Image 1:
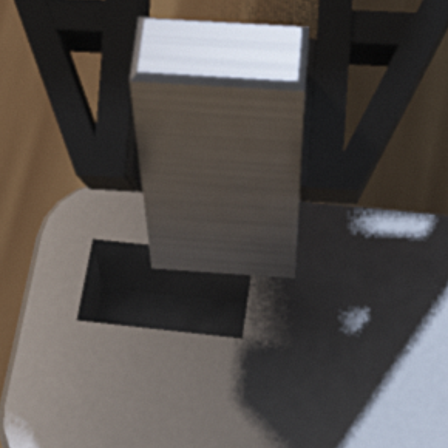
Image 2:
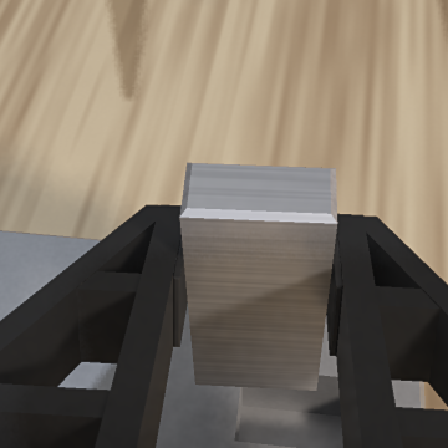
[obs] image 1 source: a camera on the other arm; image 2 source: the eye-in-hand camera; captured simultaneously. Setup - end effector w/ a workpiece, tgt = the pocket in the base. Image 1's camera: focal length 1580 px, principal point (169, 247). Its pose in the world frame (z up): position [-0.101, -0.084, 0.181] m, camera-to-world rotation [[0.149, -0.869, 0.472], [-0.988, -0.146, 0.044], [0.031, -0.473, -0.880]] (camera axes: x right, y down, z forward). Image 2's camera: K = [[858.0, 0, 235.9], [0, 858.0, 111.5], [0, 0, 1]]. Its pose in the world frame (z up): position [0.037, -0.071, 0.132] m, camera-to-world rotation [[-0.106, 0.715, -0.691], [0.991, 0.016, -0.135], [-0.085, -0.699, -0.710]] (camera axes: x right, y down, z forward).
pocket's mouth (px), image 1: (165, 287)
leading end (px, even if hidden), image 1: (225, 247)
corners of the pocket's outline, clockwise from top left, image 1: (92, 238), (254, 255), (242, 338), (76, 320)
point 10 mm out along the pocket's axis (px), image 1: (160, 246)
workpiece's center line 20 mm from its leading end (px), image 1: (222, 150)
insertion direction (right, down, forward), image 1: [0.06, 0.48, 0.87]
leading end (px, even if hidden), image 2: (256, 364)
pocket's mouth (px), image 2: (307, 410)
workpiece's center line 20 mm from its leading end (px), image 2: (258, 280)
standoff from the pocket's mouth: 11.6 mm
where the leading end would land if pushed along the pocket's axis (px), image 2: (255, 403)
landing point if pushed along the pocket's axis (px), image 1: (228, 295)

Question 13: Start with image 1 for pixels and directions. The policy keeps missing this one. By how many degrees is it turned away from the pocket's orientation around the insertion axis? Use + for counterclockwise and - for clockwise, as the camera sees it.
2.8°

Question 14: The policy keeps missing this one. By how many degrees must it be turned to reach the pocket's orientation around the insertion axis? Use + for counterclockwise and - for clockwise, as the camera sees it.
-2.8°

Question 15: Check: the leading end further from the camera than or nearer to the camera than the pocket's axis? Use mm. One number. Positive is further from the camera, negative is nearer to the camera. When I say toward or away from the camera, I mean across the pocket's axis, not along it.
-1.8
